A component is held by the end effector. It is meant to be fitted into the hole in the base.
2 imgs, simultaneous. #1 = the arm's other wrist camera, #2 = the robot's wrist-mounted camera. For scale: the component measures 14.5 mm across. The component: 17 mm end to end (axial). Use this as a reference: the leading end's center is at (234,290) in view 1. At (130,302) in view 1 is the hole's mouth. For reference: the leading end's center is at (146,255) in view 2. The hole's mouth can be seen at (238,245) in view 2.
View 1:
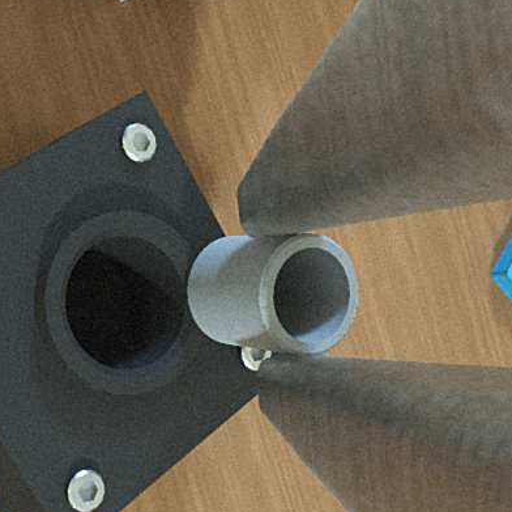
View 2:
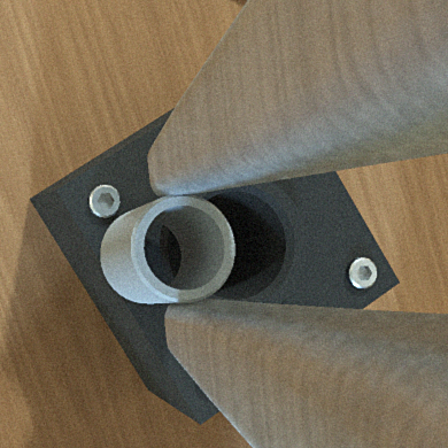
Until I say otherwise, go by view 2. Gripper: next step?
Swing the component's back end 5° down in the image, pivoting on its leading end. Move the component 2.4 mm up in the image and 15.1 mm away from the camera. Then push it straight in.
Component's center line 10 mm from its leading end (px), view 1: (278,292)
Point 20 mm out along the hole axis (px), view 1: (215,293)
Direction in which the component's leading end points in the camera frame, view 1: [-0.45, -0.02, 0.89]
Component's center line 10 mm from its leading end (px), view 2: (167,251)
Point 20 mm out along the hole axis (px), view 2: (300,247)
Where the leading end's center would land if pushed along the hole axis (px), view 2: (144,255)
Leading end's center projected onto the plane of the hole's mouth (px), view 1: (231,290)
